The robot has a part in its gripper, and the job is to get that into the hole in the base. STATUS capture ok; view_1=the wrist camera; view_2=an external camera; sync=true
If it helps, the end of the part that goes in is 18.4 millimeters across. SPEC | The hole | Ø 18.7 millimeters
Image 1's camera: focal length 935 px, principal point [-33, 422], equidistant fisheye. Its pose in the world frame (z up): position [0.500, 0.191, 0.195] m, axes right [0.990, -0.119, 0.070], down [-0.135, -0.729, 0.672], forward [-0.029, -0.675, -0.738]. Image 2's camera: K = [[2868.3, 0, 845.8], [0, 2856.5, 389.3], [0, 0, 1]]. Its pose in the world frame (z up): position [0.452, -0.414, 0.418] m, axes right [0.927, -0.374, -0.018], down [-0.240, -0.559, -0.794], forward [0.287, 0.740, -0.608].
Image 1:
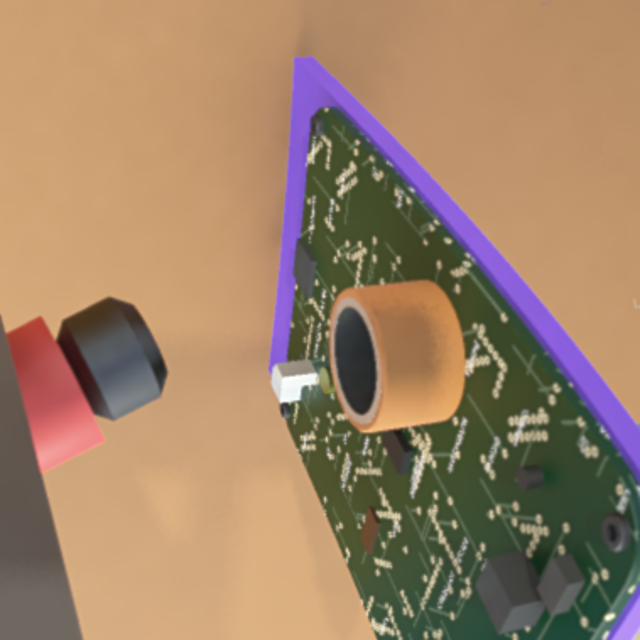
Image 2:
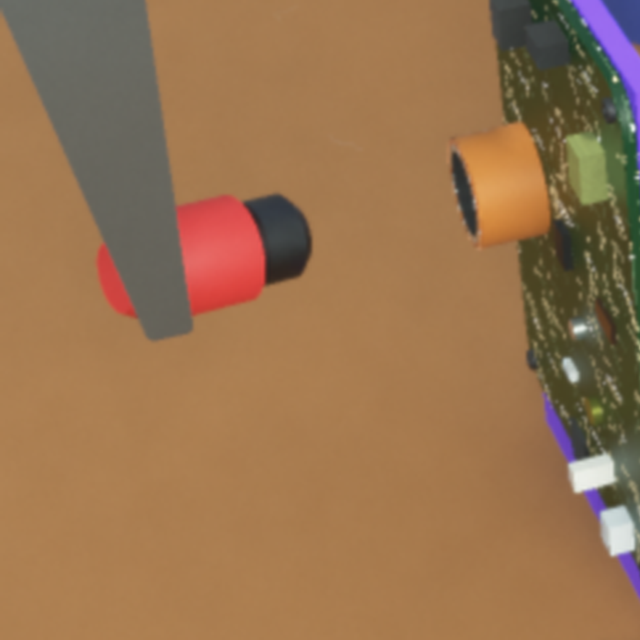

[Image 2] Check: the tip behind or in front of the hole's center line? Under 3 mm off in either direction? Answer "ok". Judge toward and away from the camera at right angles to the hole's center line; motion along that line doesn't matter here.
Behind
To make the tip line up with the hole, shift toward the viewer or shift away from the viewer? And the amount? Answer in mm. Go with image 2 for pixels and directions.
Toward, 7.9 mm
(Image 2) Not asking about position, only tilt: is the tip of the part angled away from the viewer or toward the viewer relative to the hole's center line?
Away
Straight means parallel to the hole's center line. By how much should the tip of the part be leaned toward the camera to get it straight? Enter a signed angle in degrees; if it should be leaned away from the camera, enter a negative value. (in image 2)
20°
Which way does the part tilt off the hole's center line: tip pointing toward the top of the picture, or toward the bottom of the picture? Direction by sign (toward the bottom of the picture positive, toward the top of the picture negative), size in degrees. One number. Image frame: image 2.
-1
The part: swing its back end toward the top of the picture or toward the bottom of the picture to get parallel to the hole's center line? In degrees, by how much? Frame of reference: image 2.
Up, 1°
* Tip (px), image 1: [149, 339]
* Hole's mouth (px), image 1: [354, 360]
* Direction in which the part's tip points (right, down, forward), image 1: [0.89, -0.45, -0.10]
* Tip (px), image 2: [296, 233]
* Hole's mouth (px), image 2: [464, 193]
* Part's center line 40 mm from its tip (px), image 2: [123, 276]
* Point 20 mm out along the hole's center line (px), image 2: [372, 214]
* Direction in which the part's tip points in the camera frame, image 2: [0.77, -0.25, 0.59]
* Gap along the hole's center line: 35.3 mm
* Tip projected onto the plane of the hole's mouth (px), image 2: [458, 196]
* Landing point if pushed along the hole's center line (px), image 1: [350, 314]
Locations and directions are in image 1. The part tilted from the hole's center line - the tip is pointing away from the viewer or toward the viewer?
Toward
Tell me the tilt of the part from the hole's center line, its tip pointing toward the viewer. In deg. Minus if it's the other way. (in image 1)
+3
